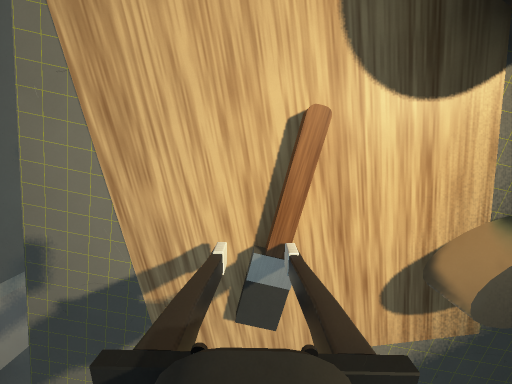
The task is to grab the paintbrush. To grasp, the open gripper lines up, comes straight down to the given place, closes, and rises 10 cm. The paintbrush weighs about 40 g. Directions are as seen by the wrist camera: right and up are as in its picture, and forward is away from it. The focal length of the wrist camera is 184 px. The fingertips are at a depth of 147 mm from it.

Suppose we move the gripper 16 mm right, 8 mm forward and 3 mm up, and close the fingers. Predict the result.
It's held firmly, and lifts cleanly.
